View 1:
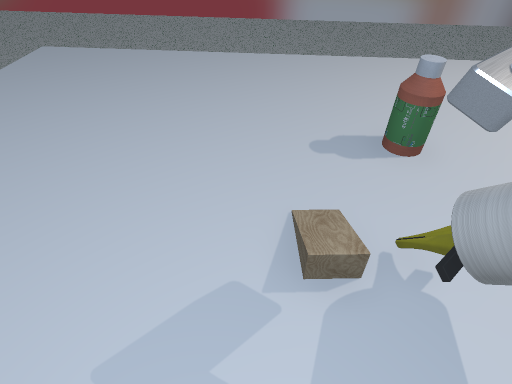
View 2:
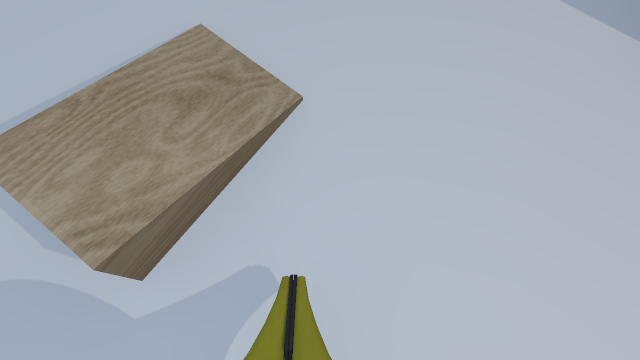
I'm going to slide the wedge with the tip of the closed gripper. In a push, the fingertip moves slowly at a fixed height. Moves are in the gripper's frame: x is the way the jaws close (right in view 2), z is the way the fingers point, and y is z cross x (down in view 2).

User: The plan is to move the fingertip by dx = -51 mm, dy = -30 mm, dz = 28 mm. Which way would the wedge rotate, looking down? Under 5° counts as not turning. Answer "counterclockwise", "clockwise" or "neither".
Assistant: neither

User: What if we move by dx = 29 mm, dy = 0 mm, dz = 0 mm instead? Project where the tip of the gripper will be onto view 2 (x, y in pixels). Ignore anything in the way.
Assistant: (392, 284)

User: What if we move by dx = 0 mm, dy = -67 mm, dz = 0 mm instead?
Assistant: (287, 54)
